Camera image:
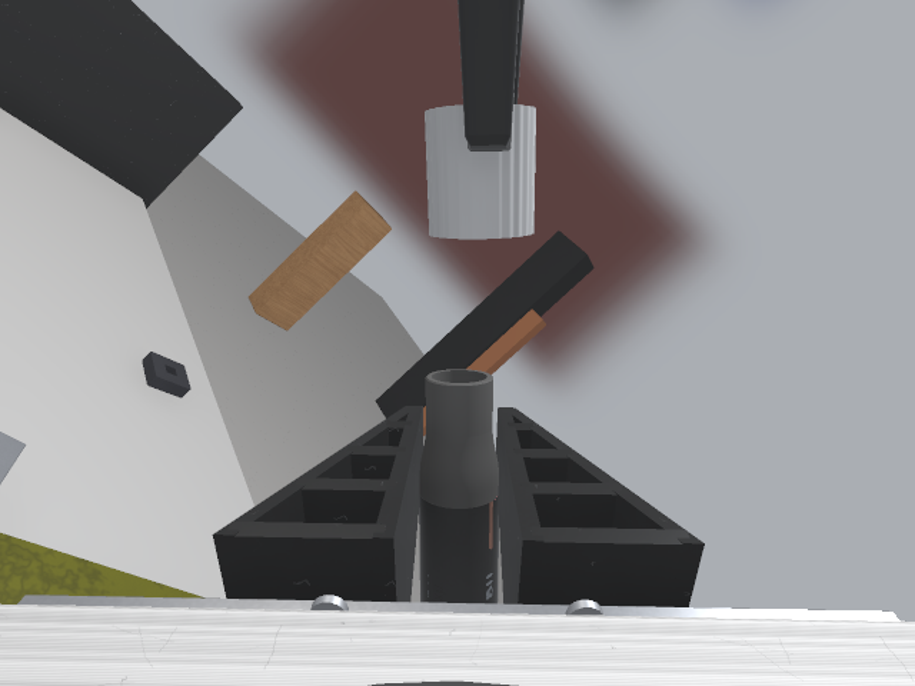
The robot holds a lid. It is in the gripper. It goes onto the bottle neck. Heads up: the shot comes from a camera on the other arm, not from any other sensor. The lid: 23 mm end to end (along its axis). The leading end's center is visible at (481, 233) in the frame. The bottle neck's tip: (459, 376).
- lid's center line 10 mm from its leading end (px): (480, 183)
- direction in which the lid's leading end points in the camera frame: [0.02, 0.95, 0.30]
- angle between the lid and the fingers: 7°
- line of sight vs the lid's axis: 85°
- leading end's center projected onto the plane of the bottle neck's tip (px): (480, 377)
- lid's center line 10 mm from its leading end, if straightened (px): (481, 183)

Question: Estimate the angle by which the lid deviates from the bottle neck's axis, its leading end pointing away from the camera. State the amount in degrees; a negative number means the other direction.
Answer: 7

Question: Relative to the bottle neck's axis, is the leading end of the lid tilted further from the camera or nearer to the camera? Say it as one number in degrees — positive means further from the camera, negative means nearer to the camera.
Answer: 7

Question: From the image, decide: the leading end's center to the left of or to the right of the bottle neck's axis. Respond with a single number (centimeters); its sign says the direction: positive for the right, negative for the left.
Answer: 0.45

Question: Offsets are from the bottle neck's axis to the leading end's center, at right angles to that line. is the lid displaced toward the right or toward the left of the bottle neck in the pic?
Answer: toward the right

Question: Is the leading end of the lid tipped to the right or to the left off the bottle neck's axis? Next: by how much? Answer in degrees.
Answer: 1° right
